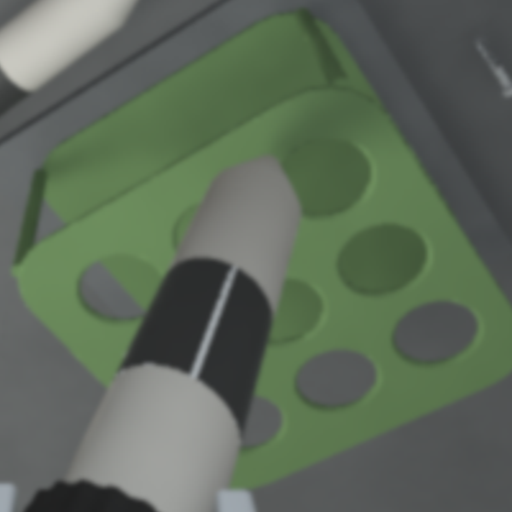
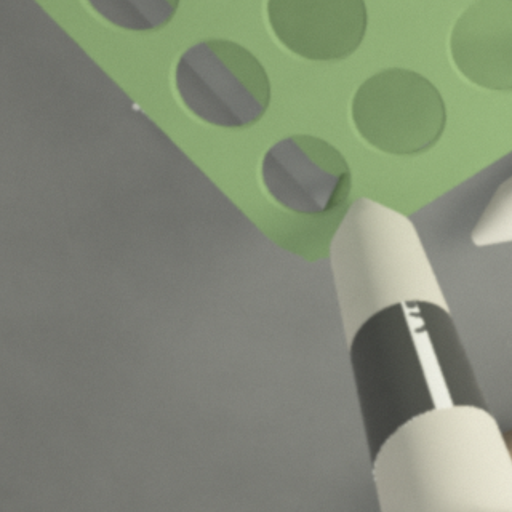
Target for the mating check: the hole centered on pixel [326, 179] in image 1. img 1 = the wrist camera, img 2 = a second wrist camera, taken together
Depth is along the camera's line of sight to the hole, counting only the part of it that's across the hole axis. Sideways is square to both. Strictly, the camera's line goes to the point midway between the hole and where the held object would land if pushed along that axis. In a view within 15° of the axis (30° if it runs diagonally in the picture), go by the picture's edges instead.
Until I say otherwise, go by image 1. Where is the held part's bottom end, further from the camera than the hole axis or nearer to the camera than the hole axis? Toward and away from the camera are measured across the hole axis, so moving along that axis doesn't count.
Nearer
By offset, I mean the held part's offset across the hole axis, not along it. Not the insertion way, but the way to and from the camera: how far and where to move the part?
12.3 mm farther from the camera
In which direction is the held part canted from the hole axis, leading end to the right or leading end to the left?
Right
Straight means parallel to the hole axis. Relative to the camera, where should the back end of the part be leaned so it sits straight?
Away from the camera
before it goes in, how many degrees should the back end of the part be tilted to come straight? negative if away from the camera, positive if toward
-10°
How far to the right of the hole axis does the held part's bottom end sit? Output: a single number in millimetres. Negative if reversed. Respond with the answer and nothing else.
-12.5
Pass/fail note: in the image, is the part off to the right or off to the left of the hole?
Off to the left
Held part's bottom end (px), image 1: [268, 164]
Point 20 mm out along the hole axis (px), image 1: [346, 229]
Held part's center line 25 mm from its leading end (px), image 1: [247, 219]
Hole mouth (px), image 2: [303, 177]
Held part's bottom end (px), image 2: [361, 206]
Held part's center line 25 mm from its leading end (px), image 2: [378, 259]
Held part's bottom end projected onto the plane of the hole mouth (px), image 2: [364, 199]
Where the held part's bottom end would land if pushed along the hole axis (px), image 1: [266, 156]
